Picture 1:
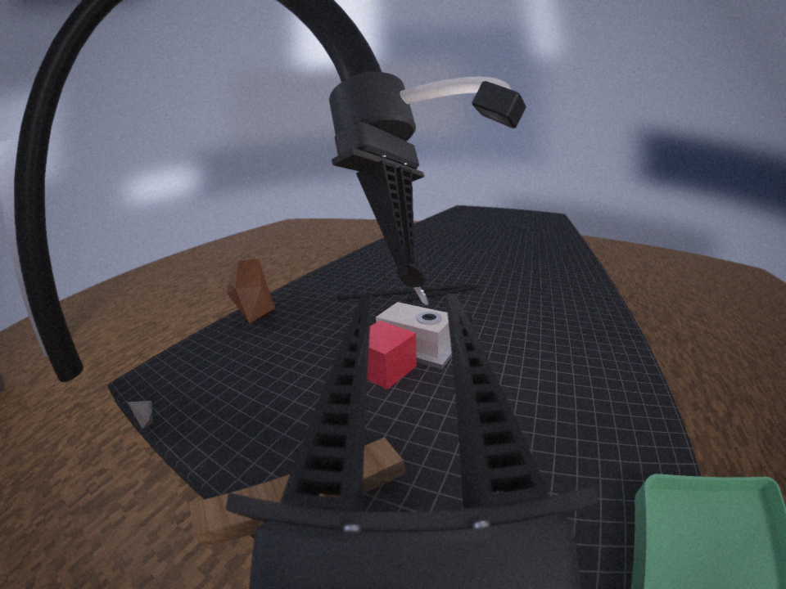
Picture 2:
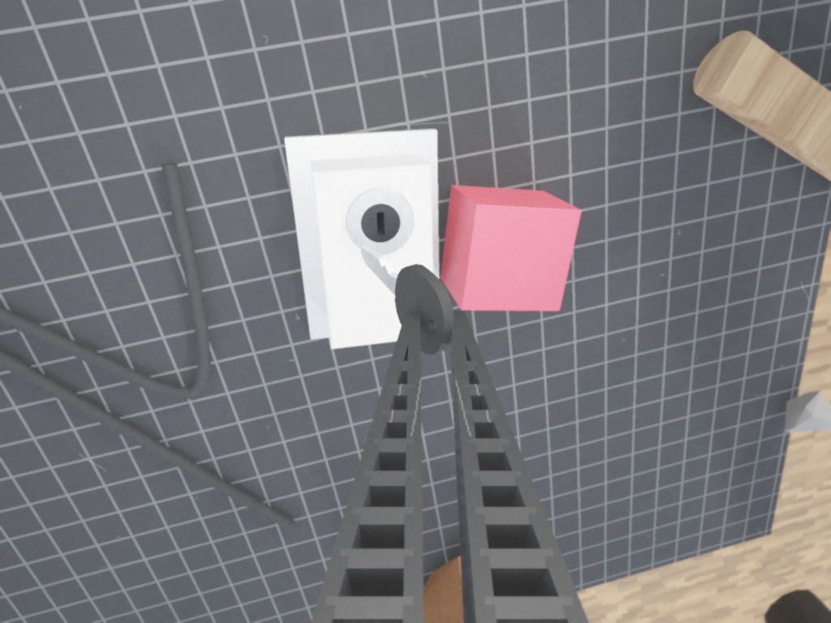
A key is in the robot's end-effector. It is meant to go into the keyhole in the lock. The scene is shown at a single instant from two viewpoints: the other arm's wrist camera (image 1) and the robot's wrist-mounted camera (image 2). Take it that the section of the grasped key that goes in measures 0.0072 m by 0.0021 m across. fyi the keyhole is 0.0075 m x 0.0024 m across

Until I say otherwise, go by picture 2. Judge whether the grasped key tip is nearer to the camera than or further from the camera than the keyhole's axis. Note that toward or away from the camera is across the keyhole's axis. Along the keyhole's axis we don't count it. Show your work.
Picture 2: tip at (363,248), keyhole at (380,223)
Picture 1: tip at (427,304), keyhole at (429,316)
Let g be the gap along the axis, d the offset away from picture 2's camera, and s the offset to the right in picture 2
s ≈ -8.2 mm
In picture 2 it looks 4.6 mm out along the axis: 0.29 g + 0.96 d + 0.08 s = 4.6
In picture 1 it looks 11.8 mm out along the axis: 0.89 g + 0.06 d - 0.44 s = 11.8
Solving: g = 9.0 mm, d = 2.8 mm
So: further
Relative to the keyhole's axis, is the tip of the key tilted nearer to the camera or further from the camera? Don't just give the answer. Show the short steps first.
Tip at (363,248)
30 mm back along its center line: (415,301)
If it were straight, that would be at (375,282)
The difference has a component of 38.3 px further from the camera
At about 3.34 px/mm, that's 38.3 / 3.34 = 11.5 mm
Its rear end leans asin(11.5 / 30) = 23° that way, so its tip points nearer to the camera
So: nearer
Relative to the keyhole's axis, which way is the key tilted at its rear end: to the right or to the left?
right
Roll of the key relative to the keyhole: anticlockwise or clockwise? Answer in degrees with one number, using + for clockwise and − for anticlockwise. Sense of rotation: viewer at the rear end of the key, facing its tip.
3
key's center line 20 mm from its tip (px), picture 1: (418,287)
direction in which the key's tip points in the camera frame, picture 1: [0.46, 0.74, 0.49]
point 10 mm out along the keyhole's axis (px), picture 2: (384,231)
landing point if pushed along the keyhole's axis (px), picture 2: (361,240)
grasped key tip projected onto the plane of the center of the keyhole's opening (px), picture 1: (427,312)
